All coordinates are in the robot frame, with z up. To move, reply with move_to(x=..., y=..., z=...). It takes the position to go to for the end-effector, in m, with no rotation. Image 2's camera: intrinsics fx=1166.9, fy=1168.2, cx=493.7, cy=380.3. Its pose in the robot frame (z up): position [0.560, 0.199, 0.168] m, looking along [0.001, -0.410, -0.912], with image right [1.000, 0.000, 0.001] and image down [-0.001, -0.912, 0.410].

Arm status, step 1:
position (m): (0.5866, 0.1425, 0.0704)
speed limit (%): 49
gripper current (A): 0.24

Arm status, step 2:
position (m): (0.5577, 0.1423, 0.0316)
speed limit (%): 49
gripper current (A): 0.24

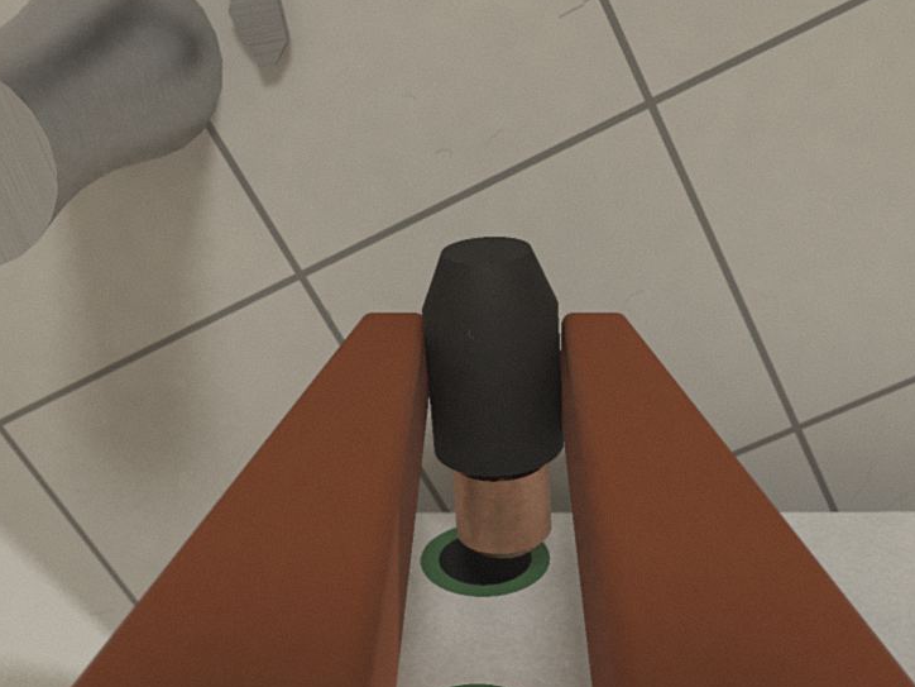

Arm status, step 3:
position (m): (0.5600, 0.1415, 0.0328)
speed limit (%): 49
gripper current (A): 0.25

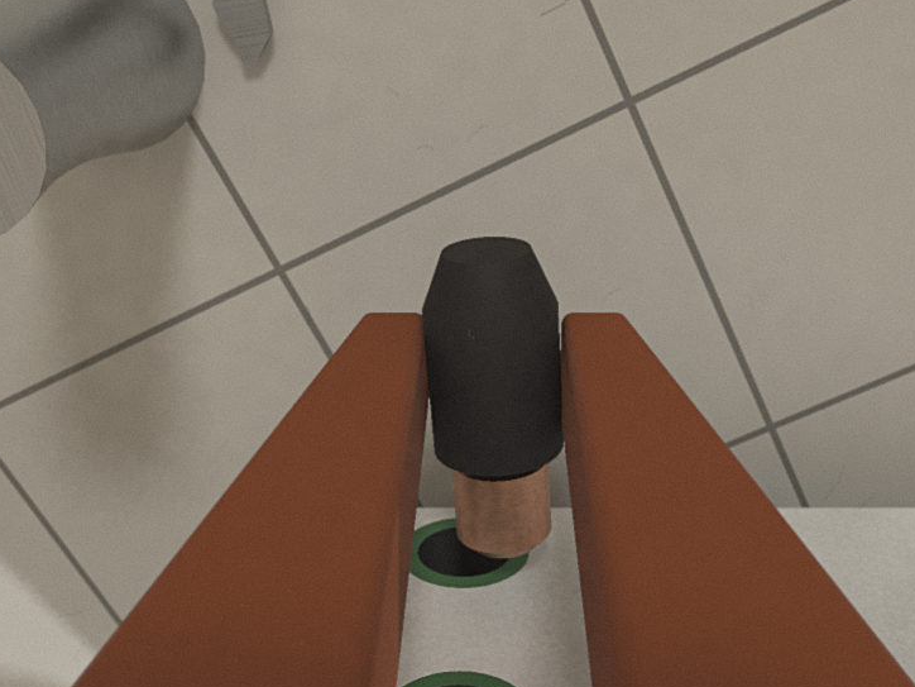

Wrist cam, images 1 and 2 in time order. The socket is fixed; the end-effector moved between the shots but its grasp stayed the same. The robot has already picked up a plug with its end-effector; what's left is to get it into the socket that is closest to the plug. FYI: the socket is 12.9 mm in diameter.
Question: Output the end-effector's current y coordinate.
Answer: 0.1415

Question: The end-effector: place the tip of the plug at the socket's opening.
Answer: move_to(x=0.5545, y=0.1359, z=0.0266)

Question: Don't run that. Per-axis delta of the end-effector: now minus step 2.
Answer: (0.0023, -0.0008, 0.0012)
